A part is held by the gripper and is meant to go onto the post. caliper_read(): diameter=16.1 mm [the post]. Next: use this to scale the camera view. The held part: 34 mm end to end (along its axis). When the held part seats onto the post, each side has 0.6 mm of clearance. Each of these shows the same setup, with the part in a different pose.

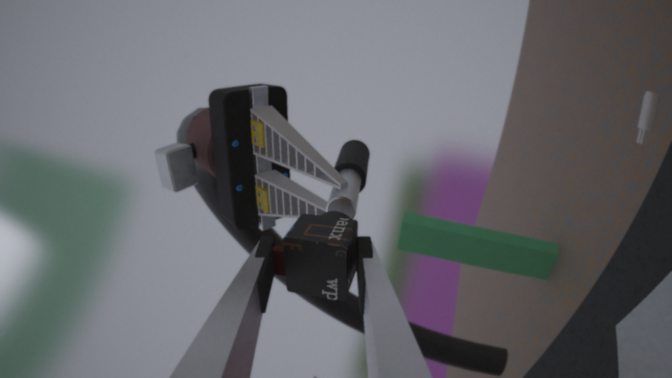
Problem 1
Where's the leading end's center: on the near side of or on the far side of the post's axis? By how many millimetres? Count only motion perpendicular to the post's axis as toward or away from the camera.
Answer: near side, 0.1 mm

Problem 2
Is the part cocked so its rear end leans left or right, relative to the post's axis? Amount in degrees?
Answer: left, 7.3°

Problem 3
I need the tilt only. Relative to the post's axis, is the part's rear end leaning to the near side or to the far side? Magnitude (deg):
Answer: far side, 1.7°

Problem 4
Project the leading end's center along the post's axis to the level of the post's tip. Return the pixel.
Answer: (340, 210)

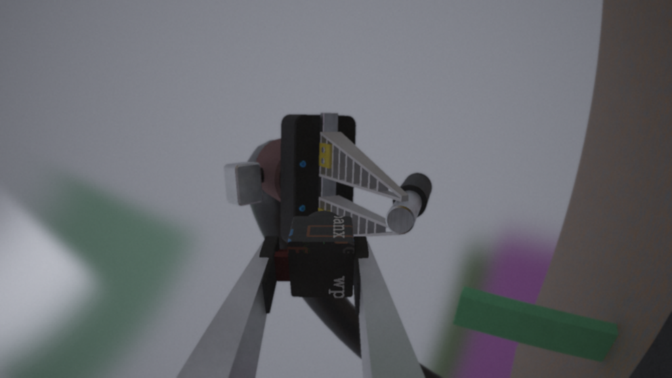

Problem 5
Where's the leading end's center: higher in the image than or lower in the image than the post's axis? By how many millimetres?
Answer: higher, 0.9 mm

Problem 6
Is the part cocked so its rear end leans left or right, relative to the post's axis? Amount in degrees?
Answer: right, 17.1°

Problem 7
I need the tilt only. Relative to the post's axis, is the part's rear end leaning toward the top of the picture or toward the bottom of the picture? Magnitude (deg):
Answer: down, 11.6°

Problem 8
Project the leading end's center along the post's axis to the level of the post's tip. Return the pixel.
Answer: (342, 214)

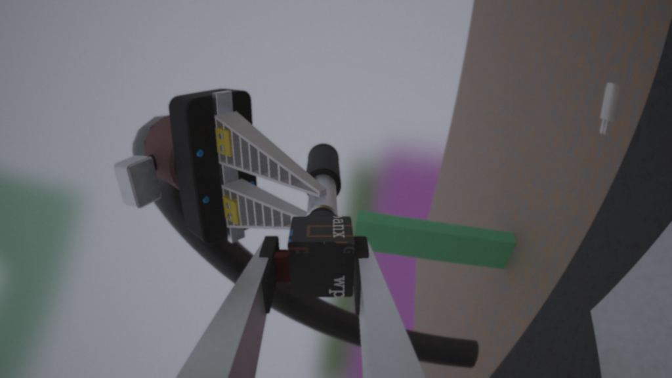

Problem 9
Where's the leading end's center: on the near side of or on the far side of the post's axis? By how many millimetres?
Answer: 0.0 mm

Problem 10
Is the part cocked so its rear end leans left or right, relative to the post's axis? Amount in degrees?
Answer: 0.0°

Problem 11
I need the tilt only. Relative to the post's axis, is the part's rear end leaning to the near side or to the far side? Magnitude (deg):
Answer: 0.0°

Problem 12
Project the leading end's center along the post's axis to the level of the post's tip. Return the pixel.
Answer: (322, 220)

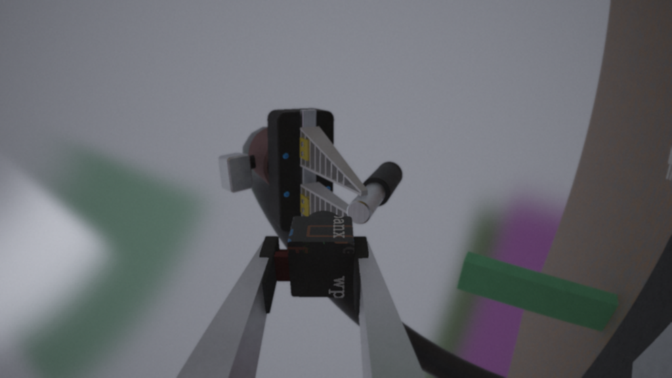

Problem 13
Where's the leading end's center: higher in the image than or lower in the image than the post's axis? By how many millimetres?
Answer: higher, 12.6 mm

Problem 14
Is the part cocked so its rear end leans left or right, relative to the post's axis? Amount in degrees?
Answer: right, 18.9°

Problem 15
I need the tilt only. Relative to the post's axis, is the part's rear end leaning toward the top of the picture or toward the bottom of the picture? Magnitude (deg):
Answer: down, 5.5°

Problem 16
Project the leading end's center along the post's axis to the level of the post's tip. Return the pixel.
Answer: (358, 193)

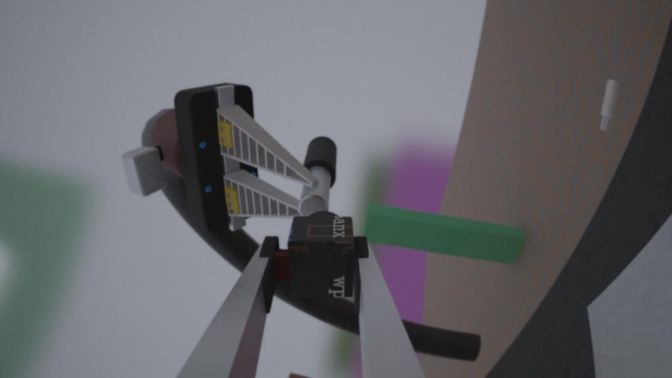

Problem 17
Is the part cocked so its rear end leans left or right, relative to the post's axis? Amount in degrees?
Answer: right, 0.3°

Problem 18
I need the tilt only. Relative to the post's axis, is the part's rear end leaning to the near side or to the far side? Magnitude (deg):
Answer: near side, 1.5°

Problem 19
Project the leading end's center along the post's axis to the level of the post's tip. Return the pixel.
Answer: (325, 209)

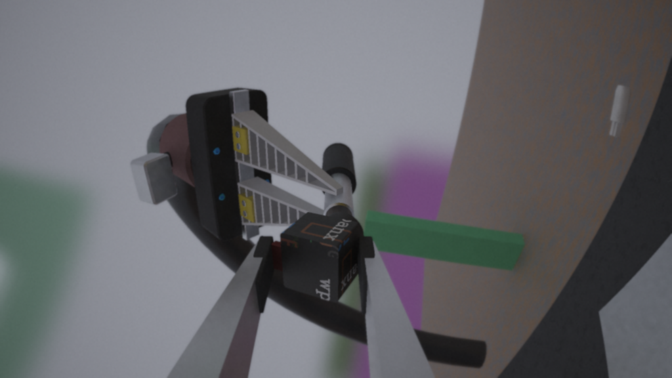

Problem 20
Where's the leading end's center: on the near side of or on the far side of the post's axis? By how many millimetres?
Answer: near side, 0.4 mm

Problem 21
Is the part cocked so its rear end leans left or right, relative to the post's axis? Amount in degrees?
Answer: left, 25.0°

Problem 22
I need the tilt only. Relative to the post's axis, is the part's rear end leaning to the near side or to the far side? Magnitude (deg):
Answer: near side, 1.2°

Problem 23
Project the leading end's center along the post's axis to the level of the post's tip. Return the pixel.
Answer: (343, 216)

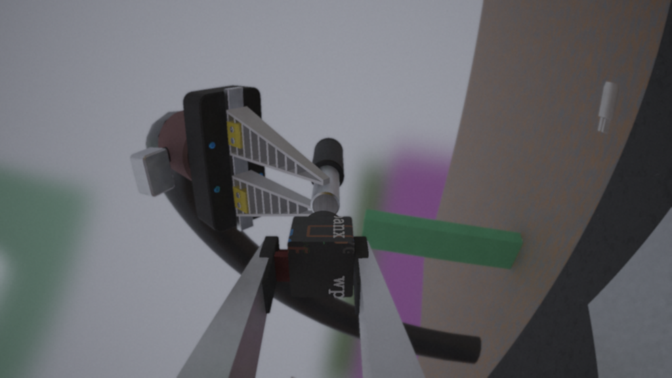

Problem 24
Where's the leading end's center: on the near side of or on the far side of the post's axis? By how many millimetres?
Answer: 0.0 mm

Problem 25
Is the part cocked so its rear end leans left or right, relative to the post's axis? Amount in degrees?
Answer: 0.0°

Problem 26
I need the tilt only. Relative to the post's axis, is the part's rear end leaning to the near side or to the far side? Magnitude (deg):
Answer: 0.0°

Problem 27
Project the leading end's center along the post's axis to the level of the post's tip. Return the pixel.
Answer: (325, 206)
